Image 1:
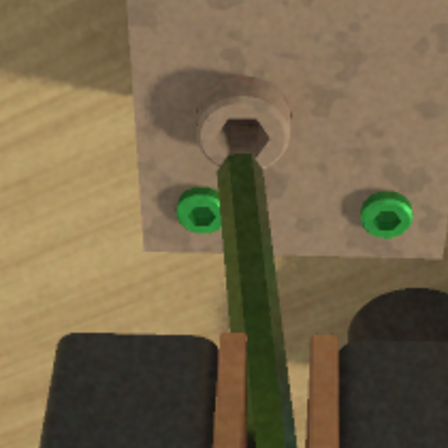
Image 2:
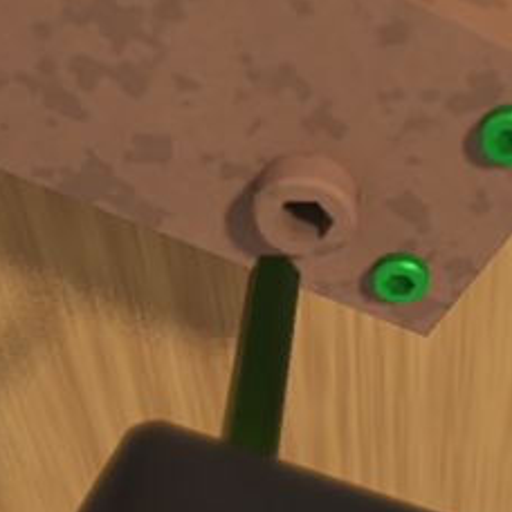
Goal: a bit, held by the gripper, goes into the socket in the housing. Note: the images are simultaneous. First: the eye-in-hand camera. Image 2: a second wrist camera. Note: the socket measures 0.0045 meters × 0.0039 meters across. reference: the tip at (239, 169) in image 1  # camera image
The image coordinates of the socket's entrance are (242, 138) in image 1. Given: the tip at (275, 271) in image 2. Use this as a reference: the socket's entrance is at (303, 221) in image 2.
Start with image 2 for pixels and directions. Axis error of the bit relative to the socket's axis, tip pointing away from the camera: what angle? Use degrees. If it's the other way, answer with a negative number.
6

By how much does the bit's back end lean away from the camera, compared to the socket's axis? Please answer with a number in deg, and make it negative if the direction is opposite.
-6

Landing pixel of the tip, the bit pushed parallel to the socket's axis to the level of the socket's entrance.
(282, 212)

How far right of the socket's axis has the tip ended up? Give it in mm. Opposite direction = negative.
-1.6

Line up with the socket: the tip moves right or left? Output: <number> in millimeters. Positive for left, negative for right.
-1.6

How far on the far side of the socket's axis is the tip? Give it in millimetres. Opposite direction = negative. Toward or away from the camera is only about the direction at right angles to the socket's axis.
-0.6

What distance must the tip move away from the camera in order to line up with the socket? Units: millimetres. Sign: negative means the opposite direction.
0.6

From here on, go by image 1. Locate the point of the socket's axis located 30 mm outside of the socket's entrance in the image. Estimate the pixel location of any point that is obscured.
(225, 413)

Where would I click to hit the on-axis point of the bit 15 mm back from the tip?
(252, 294)

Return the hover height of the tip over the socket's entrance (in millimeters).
6.1

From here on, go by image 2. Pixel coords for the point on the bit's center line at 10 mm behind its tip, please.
(260, 367)

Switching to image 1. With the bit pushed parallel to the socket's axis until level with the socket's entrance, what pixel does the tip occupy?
(242, 121)

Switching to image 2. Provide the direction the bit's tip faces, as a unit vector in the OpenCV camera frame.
[0.01, -0.70, 0.72]

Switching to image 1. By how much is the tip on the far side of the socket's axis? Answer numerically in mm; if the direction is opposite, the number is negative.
-1.7

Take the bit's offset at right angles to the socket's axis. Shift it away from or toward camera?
Away
